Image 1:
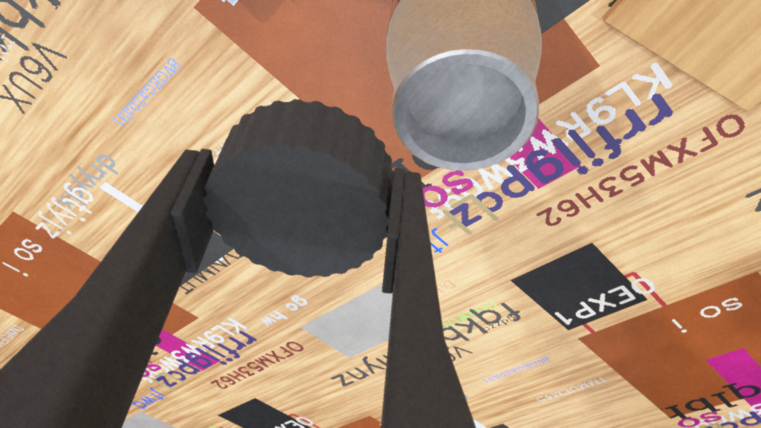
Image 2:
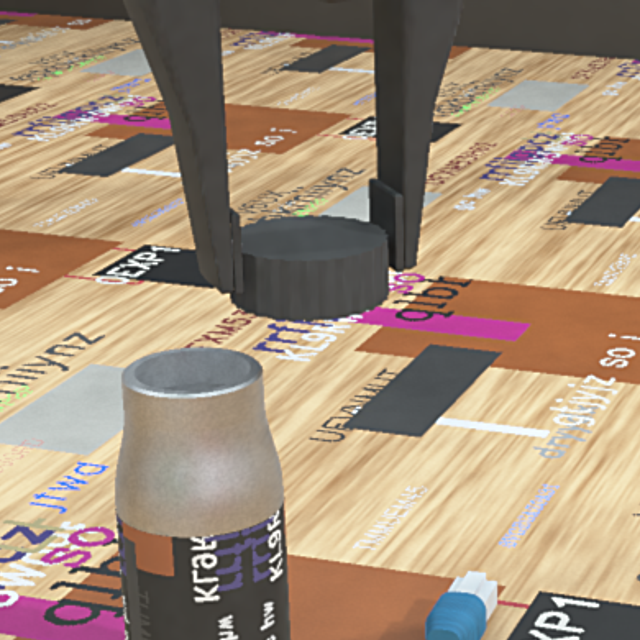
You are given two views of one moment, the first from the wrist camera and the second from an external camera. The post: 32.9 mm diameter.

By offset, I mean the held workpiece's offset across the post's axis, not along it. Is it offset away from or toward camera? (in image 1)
Away

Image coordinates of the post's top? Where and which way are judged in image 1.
[464, 116]

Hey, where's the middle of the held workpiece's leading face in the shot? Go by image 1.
[308, 171]

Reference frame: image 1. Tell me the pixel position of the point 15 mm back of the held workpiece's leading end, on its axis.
[296, 218]

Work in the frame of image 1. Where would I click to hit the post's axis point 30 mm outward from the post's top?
[466, 209]

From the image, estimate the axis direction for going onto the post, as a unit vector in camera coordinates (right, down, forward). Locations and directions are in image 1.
[0.09, -0.70, 0.71]

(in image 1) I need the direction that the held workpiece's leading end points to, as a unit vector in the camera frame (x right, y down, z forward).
[0.09, -0.70, 0.71]

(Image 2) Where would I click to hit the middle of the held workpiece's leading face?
[310, 295]

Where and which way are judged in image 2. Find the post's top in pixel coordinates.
[192, 369]

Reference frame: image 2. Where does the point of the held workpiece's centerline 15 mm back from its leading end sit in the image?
[307, 237]

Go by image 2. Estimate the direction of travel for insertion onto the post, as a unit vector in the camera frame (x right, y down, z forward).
[-0.02, 0.93, 0.36]

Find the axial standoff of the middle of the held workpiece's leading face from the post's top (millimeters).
10.3 mm

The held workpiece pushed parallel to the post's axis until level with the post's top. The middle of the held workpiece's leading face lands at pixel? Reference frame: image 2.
[311, 334]

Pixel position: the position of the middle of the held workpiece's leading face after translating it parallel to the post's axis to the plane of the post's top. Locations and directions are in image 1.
[316, 143]
